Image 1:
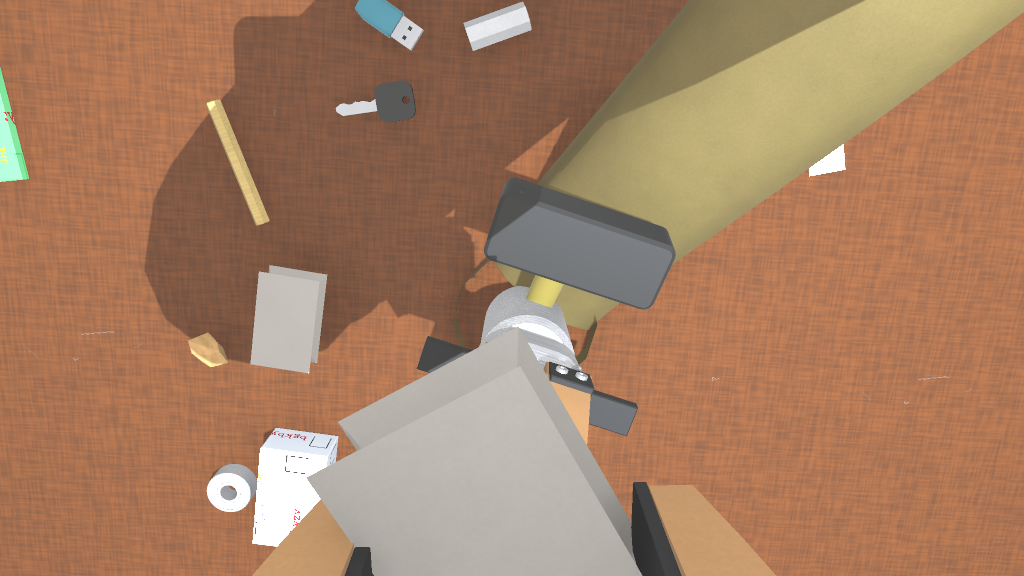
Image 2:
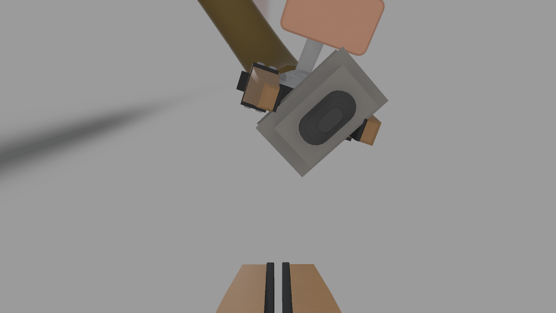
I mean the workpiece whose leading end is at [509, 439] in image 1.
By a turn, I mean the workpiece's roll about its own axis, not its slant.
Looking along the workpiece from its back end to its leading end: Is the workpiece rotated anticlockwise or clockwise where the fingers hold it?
Anticlockwise
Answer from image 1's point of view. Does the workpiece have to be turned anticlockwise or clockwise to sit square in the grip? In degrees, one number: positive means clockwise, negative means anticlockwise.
29
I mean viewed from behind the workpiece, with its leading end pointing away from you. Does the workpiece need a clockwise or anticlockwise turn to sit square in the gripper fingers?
Clockwise
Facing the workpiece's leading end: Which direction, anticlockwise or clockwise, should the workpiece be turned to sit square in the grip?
Anticlockwise
